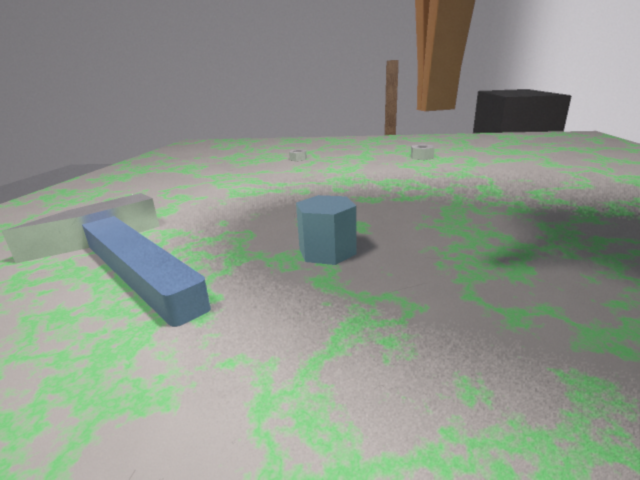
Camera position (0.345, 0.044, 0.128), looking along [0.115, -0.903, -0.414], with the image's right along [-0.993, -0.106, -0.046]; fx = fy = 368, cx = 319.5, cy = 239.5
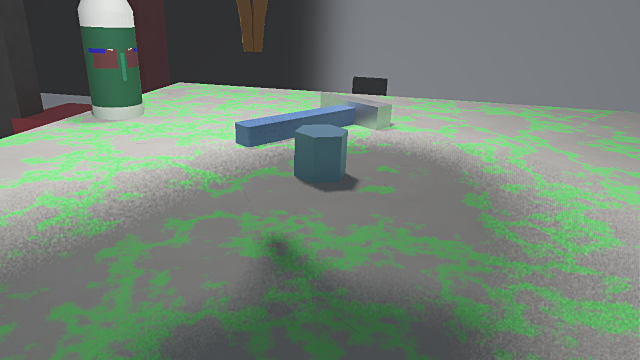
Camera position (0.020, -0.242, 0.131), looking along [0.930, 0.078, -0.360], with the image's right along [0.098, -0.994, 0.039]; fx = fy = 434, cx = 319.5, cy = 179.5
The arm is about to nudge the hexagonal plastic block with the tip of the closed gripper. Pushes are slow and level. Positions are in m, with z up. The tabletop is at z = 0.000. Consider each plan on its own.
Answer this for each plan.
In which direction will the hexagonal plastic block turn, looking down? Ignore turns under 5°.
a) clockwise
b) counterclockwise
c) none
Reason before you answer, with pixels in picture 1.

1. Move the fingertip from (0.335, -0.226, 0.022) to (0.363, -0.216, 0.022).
Center of mass: (326, 228)
Path: (376, 219) to (339, 224)
The line of the push goes through the center of mass.
That leaves almost no lever to turn it.
Answer: c

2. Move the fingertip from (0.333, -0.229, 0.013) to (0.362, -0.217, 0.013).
Center of mass: (326, 228)
Path: (378, 227) to (341, 233)
The line of the push goes through the center of mass.
That leaves almost no lever to turn it.
Answer: c
